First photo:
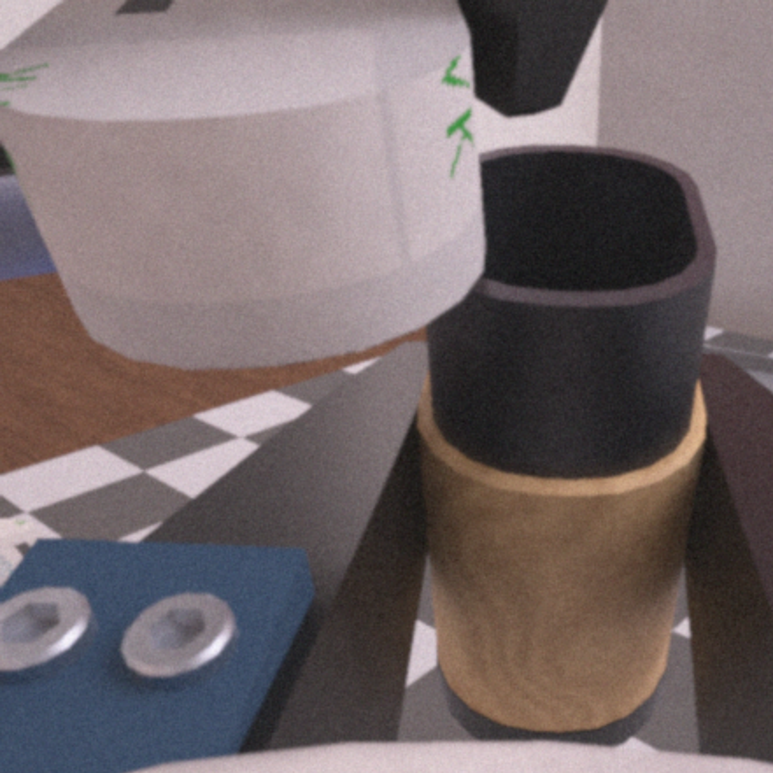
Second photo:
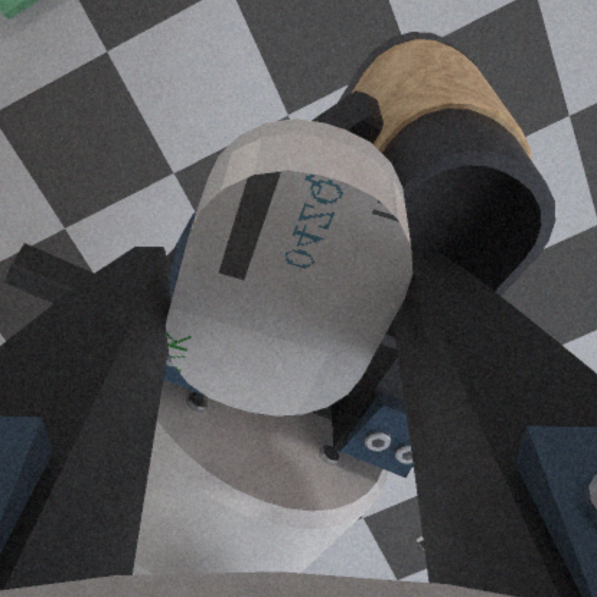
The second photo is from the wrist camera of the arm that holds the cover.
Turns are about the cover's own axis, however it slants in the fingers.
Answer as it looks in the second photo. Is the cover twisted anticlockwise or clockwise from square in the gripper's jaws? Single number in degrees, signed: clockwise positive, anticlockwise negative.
17

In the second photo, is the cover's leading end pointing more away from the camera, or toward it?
away

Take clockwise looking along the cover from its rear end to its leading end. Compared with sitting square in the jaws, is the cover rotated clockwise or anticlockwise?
clockwise

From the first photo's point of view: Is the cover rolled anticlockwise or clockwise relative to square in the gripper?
clockwise

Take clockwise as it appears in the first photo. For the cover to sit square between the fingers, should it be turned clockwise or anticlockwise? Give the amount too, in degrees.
anticlockwise, 17 degrees
